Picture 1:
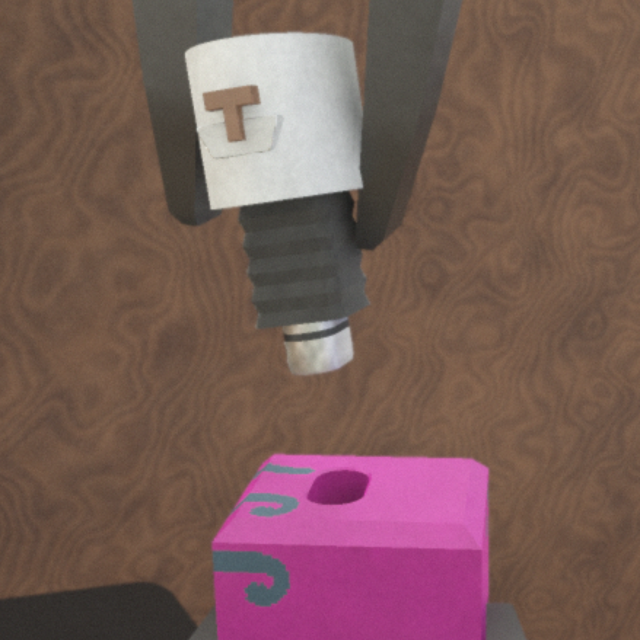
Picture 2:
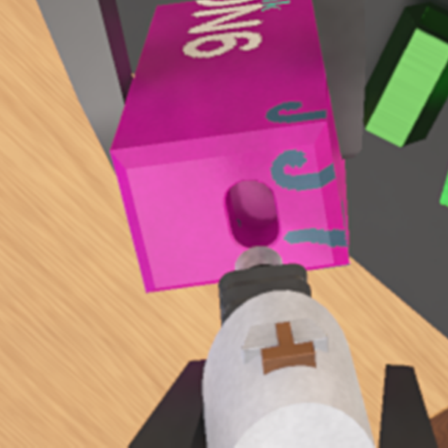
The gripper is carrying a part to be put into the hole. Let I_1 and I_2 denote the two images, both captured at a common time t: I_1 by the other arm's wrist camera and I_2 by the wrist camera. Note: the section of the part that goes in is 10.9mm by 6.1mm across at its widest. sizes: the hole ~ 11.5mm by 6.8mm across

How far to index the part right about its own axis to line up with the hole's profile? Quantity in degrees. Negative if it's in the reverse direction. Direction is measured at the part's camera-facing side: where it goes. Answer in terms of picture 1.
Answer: +7

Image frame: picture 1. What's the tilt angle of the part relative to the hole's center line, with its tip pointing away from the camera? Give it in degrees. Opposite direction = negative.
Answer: -7

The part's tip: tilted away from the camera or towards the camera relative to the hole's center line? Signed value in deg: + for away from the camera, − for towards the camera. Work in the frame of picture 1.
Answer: -7

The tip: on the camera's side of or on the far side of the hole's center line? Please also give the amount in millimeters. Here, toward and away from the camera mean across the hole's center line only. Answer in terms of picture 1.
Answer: 0.5 mm to the far side

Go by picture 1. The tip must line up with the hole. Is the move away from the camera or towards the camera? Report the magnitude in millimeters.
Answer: 0.5 mm towards

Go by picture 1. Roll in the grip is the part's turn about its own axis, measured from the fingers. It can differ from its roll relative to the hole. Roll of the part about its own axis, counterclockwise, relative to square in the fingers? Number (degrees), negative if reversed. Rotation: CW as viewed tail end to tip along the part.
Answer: -1

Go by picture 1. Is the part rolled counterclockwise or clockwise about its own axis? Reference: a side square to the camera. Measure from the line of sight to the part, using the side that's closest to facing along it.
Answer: clockwise

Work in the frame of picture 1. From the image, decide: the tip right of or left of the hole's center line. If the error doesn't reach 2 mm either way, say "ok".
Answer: ok

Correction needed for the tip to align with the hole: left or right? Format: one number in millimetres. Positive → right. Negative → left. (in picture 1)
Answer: +1.5

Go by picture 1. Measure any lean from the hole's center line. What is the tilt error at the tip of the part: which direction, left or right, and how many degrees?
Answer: Right, 7°

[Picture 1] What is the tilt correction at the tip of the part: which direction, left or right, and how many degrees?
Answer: Left, 7°
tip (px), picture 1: x=322, y=365
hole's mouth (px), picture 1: x=338, y=484
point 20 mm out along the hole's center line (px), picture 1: x=333, y=325
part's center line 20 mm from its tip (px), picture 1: x=296, y=198
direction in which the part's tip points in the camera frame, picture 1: [0.14, 0.98, 0.13]
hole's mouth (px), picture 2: x=252, y=216
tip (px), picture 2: x=259, y=278
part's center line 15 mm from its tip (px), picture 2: x=273, y=358
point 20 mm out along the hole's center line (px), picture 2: x=245, y=301
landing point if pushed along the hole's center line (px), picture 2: x=263, y=216
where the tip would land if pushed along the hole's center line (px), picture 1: x=326, y=484
